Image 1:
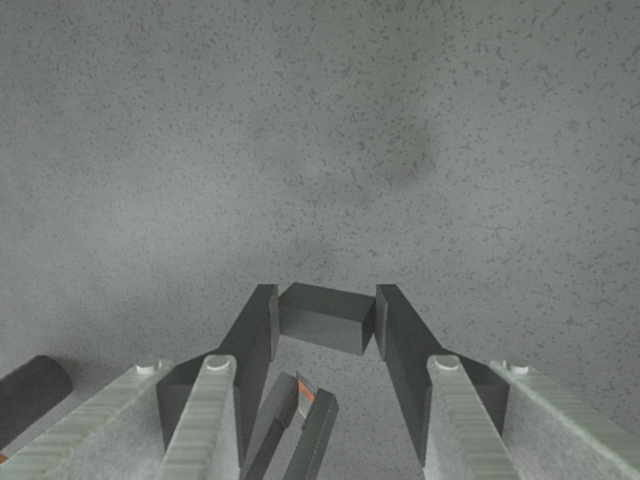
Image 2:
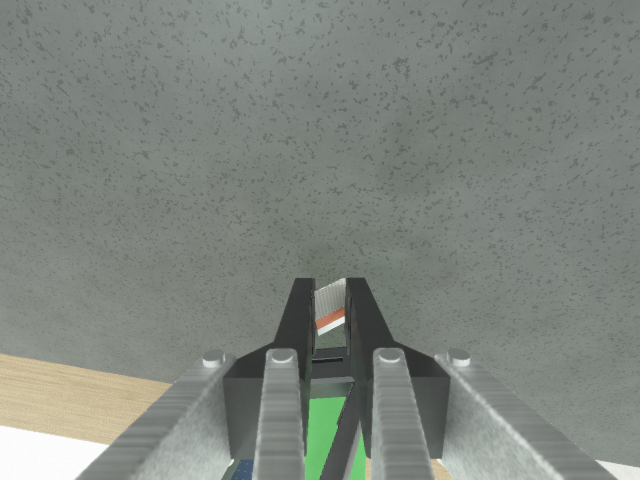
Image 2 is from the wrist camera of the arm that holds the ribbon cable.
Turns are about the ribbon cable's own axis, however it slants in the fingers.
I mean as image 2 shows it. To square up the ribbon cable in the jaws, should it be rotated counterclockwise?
No

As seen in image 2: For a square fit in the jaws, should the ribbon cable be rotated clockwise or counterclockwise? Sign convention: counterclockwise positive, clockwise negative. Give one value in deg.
-27

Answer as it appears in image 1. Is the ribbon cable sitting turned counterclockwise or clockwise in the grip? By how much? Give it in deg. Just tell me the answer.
Clockwise, 27°

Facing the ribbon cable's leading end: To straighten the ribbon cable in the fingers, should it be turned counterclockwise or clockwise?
Counterclockwise
